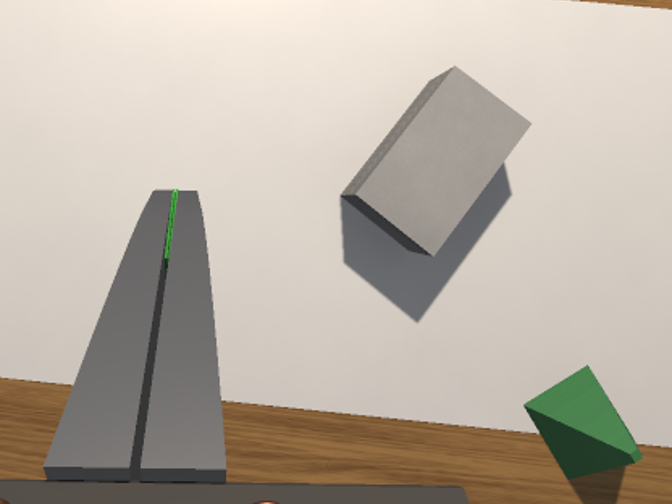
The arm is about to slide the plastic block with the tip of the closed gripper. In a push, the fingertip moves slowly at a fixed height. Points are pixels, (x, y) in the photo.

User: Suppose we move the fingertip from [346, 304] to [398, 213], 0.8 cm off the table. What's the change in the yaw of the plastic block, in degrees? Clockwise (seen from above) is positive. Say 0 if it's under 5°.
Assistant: 0
